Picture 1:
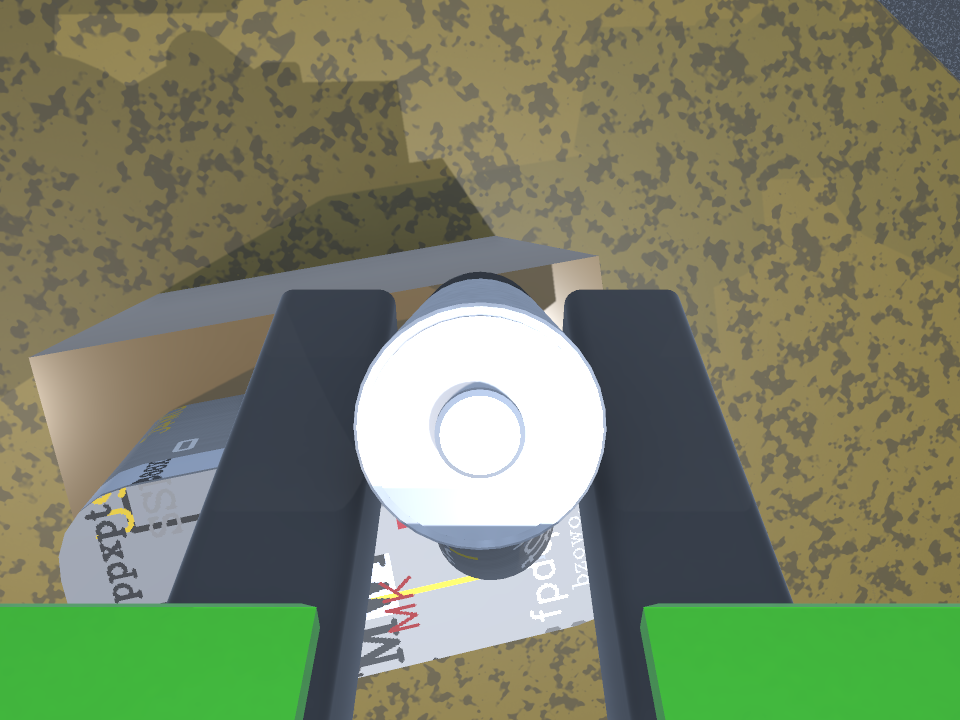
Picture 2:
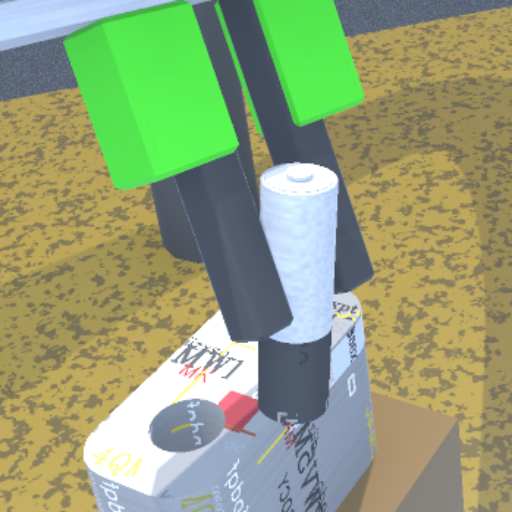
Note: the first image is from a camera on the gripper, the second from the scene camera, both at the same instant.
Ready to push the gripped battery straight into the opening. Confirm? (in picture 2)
No. Tilt the gripped battery's back end 9° left and 4° to the near side, pivoting on its tip. Shift the gripped battery 22.6 mm left and 20.4 mm to the far side. Then push it straight in.
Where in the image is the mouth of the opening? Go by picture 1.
(495, 523)
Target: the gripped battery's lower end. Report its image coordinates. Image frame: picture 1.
(479, 333)
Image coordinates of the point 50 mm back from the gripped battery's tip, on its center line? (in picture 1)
(479, 430)
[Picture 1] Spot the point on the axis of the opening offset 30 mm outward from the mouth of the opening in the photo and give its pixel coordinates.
(546, 626)
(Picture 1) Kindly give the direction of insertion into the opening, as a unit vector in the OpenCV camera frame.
[-0.16, -0.18, 0.97]
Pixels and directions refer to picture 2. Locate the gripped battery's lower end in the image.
(293, 404)
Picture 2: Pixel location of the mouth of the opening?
(187, 424)
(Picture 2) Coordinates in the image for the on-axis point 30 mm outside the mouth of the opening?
(163, 316)
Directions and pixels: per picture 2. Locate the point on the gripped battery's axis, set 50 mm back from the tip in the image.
(299, 176)
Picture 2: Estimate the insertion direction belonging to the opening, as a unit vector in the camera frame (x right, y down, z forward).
[0.10, 0.87, 0.49]
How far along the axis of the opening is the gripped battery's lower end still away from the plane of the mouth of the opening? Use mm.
16.9 mm
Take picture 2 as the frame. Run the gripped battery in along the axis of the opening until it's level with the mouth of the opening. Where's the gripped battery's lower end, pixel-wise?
(302, 465)
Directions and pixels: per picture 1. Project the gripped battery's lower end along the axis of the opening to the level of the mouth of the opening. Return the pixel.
(459, 315)
